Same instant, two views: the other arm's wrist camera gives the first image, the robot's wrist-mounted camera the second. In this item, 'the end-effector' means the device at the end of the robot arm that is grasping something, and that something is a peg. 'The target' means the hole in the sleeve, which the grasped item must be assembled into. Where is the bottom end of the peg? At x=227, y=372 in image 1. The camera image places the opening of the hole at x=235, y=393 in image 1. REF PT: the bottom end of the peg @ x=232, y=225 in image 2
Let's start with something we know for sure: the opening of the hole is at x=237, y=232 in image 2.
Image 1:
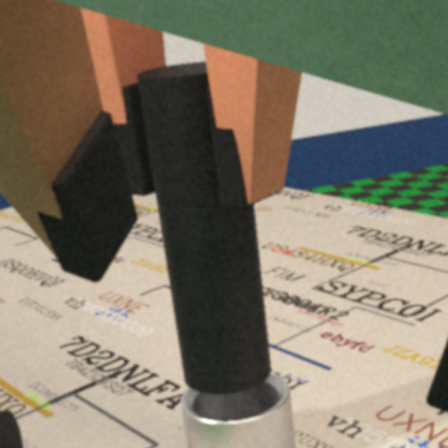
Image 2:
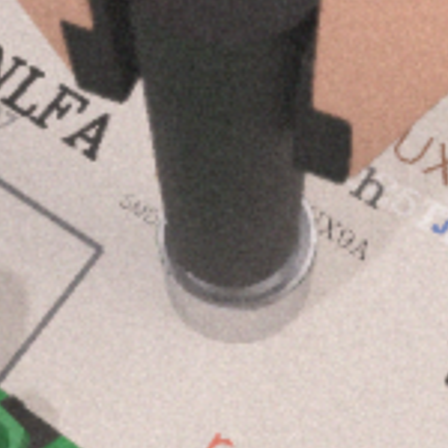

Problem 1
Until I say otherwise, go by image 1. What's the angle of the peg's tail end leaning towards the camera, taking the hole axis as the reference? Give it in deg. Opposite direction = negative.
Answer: 0
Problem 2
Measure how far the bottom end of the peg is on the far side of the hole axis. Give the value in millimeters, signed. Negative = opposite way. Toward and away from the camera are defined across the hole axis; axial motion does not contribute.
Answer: -1.1
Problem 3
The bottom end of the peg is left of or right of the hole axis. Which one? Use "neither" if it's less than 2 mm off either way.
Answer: neither
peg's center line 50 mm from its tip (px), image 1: x=204, y=196
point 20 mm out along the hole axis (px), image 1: x=226, y=329
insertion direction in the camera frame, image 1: [0.10, 0.91, 0.41]
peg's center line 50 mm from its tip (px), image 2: x=230, y=89
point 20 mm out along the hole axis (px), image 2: x=236, y=189
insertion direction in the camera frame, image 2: [0.03, 0.47, 0.88]
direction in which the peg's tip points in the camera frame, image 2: [0.02, 0.47, 0.88]
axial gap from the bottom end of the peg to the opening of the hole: 7.3 mm
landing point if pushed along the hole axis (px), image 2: x=233, y=240
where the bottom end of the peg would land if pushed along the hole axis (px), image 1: x=230, y=396
